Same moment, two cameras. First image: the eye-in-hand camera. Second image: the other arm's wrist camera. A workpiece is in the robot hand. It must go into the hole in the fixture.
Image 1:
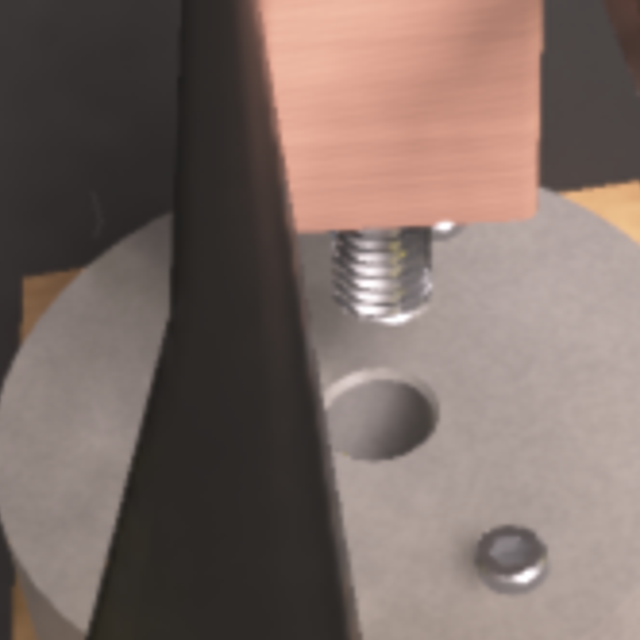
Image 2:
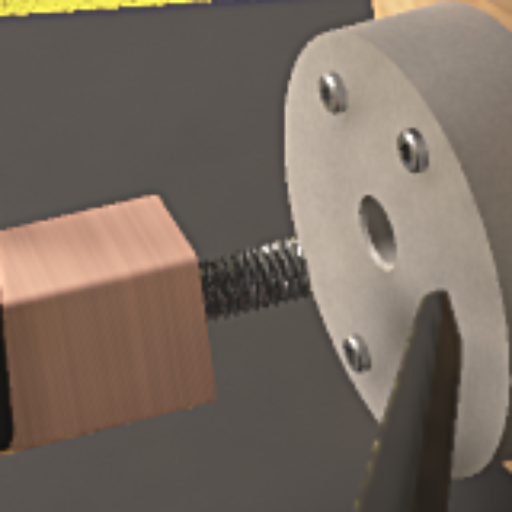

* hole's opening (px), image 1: (377, 413)
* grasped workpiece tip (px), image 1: (381, 292)
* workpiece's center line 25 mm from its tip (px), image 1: (379, 30)
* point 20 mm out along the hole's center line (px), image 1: (337, 219)
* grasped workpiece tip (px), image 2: (301, 267)
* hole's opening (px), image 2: (377, 232)
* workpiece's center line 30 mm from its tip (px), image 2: (62, 326)
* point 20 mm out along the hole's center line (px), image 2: (232, 279)
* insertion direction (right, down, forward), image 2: [0.84, -0.26, 0.48]
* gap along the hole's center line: 9.8 mm
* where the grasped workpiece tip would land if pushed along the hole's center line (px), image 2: (371, 245)
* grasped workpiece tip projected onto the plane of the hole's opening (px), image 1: (399, 384)
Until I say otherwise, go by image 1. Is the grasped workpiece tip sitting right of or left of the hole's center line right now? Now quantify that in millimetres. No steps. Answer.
right, 2.2 mm
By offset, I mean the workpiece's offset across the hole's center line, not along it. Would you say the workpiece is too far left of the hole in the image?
No
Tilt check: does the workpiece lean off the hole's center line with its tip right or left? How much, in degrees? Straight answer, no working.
left, 8.3°
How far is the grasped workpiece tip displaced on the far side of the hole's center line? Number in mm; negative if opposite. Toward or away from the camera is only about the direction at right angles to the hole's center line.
2.7
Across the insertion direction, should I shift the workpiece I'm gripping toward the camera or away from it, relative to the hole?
I should shift it toward the camera.
